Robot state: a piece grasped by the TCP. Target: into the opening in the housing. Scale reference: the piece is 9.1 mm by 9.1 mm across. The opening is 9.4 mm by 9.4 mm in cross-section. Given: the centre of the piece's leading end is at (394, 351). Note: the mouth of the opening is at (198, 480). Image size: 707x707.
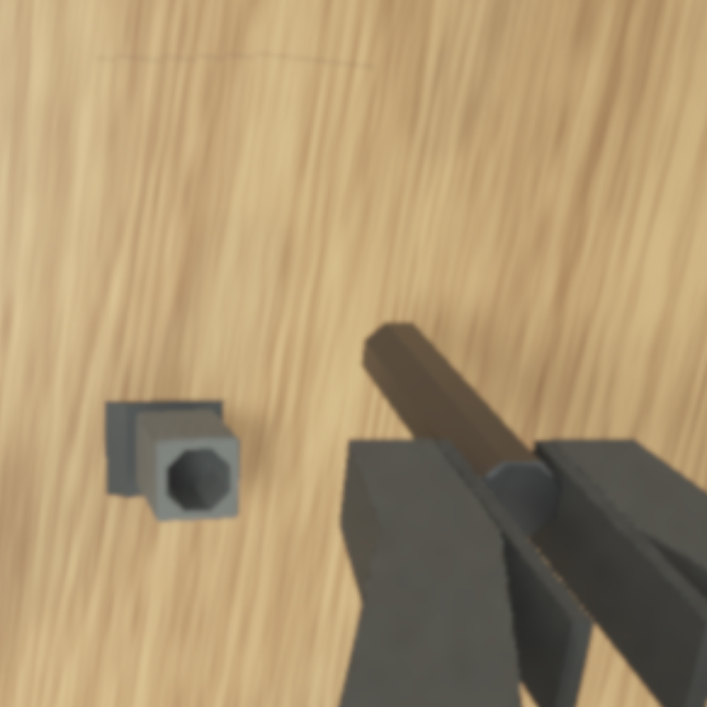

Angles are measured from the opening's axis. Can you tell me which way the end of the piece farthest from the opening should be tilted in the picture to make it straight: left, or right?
Right

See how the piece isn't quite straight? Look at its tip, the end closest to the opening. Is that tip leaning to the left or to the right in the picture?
Right

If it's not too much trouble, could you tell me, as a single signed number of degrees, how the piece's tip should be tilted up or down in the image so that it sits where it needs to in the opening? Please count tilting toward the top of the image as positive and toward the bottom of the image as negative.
-9°

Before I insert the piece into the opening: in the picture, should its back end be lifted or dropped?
Lifted

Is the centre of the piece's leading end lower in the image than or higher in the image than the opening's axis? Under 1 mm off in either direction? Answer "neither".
higher

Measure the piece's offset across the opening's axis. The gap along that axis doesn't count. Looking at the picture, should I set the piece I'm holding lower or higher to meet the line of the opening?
lower

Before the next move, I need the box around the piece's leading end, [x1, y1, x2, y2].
[360, 320, 427, 382]

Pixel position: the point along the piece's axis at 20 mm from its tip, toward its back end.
(437, 404)

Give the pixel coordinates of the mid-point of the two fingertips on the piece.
(484, 483)

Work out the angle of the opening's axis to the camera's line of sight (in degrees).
20

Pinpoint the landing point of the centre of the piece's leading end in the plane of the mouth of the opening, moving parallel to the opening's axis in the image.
(387, 348)

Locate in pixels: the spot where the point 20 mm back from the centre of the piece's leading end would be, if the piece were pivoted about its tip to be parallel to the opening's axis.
(452, 380)

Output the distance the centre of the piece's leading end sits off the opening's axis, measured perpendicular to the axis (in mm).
32.5
